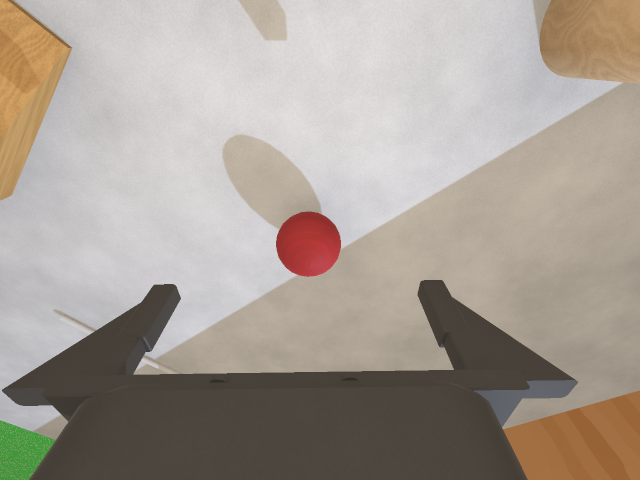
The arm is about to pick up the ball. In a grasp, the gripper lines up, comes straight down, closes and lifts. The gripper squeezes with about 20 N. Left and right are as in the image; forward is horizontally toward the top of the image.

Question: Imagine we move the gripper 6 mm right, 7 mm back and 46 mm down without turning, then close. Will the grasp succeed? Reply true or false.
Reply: true

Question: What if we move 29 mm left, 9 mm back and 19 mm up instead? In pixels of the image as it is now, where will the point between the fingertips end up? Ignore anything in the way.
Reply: (225, 339)

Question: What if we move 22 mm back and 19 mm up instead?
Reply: (298, 357)

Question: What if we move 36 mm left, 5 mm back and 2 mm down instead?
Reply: (221, 295)

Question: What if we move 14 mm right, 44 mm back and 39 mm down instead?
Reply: (326, 298)

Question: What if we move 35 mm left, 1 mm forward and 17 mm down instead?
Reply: (229, 264)

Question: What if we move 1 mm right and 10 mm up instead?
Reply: (300, 307)

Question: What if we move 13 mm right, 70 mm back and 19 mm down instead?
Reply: (325, 350)

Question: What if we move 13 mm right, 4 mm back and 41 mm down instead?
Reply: (324, 246)
